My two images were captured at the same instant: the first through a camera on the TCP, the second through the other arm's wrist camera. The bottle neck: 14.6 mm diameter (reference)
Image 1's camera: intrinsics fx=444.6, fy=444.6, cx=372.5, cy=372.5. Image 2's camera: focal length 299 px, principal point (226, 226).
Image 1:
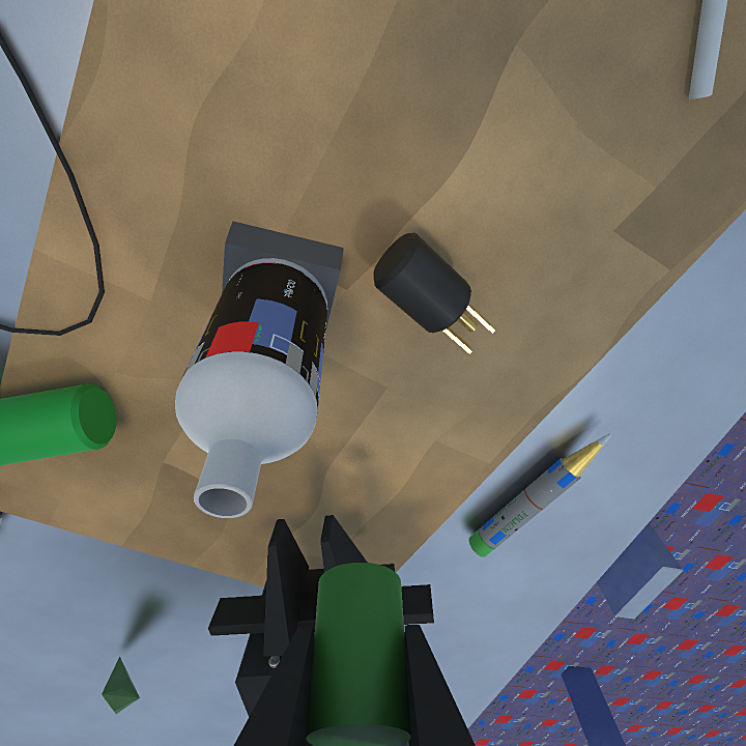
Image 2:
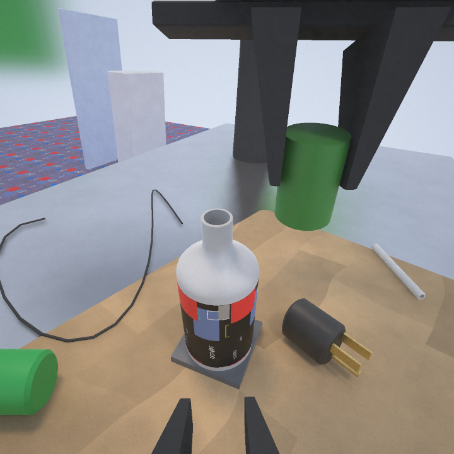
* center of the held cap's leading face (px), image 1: (359, 582)
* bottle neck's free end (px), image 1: (222, 502)
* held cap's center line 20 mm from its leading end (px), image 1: (359, 674)
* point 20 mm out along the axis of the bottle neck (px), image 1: (201, 581)
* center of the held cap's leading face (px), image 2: (302, 214)
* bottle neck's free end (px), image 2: (216, 217)
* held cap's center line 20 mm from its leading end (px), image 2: (310, 165)
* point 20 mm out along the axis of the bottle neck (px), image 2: (216, 177)
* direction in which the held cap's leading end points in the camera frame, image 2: [0.00, 0.80, 0.60]
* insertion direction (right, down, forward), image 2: [-0.01, 0.79, 0.61]
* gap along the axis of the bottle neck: 14.5 mm
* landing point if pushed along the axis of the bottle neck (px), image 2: (296, 243)
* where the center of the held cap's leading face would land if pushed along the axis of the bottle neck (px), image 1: (359, 530)
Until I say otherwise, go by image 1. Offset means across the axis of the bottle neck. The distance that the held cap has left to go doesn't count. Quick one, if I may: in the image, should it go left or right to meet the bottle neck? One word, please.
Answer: left
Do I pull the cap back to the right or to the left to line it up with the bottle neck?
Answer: left
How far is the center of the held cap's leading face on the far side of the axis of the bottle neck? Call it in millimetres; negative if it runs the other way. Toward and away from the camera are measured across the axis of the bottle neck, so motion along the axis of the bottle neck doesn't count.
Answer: +7.7
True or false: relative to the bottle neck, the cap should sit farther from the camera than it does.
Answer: False
